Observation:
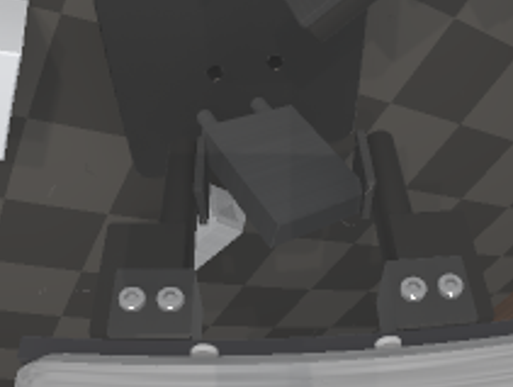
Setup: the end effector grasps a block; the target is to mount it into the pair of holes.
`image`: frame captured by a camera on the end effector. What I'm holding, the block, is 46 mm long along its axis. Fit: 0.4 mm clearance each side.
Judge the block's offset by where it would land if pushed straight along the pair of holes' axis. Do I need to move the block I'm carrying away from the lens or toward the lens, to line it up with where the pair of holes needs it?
I need to move it toward the lens.

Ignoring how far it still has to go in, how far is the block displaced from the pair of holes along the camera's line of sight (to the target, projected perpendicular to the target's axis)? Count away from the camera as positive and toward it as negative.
+5 mm

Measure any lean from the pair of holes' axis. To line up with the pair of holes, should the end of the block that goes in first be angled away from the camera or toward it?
away

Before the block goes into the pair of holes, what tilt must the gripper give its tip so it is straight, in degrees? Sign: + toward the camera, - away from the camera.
-5.6°

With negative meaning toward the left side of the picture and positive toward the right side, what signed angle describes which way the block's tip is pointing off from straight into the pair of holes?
-16.9°

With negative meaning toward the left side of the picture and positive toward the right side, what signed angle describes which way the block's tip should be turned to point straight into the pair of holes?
+16.9°

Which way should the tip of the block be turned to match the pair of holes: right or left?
Right

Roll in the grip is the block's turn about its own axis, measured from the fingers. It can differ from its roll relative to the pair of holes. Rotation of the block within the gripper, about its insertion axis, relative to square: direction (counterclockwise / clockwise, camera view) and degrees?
clockwise, 14.9°

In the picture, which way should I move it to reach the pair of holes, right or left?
right

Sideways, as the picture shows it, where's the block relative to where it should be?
Too far left

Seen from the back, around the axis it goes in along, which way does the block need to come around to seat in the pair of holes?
Counterclockwise

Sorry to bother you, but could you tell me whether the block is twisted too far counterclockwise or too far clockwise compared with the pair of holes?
Clockwise

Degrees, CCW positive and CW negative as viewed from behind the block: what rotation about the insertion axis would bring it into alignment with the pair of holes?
13.5°
